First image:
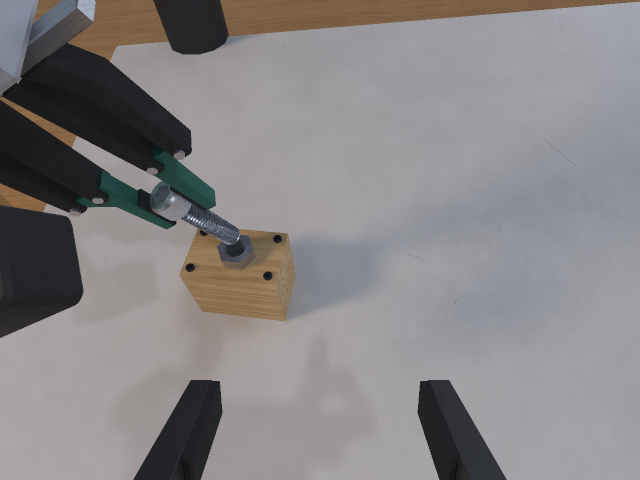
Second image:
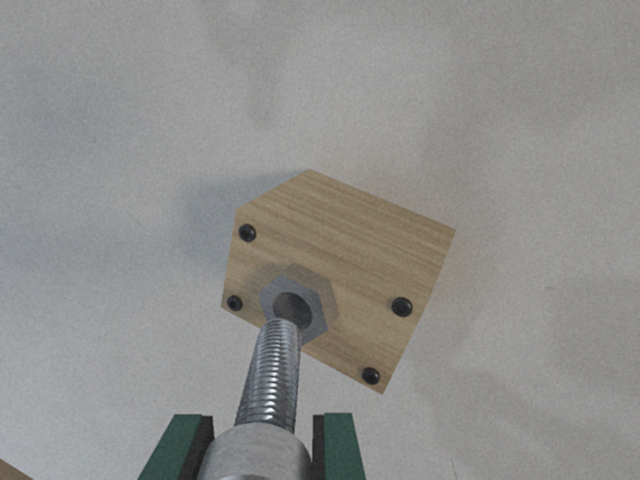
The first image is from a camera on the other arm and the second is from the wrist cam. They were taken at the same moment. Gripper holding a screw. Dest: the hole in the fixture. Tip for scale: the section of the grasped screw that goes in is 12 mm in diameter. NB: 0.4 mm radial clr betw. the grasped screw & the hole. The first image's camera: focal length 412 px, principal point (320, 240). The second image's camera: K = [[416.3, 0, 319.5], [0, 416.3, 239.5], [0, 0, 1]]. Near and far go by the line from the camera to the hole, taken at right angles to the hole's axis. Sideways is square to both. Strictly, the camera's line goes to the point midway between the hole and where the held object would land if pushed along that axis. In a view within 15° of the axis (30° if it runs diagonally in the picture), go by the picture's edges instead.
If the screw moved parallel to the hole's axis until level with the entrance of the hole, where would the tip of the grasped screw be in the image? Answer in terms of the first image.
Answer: (235, 243)
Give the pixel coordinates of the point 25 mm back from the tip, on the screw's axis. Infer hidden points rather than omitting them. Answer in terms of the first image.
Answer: (204, 219)
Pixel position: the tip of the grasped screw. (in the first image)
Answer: (232, 236)
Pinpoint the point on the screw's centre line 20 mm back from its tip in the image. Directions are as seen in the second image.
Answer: (272, 381)
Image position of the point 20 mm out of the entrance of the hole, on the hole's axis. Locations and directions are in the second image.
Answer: (253, 354)
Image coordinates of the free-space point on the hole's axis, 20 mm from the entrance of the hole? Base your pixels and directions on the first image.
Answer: (227, 228)
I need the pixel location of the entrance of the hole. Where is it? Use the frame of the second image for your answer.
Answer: (292, 311)
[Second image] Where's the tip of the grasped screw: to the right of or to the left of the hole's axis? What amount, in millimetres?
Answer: 2.0 mm right
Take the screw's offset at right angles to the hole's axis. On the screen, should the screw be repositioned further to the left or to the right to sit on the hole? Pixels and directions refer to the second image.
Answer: It should be repositioned further to the left.
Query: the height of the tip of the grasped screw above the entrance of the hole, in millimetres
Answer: 7.2
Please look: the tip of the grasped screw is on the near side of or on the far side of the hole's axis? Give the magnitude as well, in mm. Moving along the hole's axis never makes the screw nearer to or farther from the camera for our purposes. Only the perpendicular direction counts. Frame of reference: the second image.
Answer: 3.1 mm to the far side
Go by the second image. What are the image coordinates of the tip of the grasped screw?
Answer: (280, 336)
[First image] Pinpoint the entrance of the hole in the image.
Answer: (235, 248)
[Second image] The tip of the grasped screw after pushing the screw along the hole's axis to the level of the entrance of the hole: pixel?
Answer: (292, 322)
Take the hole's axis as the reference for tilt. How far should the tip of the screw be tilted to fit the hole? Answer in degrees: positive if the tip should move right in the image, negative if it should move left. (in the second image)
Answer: +15.0°
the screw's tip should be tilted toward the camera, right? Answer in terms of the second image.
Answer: yes
